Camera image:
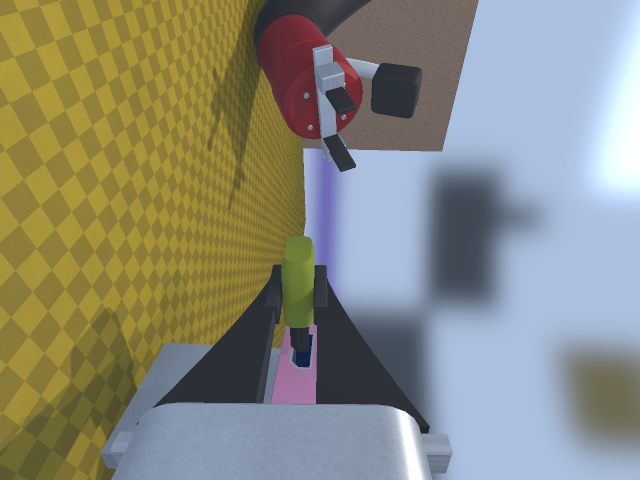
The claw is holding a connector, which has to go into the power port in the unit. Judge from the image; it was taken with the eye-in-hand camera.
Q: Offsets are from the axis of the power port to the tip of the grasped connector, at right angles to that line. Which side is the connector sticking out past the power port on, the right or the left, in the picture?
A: left
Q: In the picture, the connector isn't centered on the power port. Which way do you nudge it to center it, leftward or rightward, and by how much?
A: Rightward, 1 mm
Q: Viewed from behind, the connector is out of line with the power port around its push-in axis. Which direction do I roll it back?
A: Clockwise
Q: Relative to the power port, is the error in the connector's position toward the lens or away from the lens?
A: Away from the lens
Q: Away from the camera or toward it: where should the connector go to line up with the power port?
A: Toward it
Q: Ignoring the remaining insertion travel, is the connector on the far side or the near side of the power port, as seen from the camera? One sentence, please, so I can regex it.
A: It is on the far side.
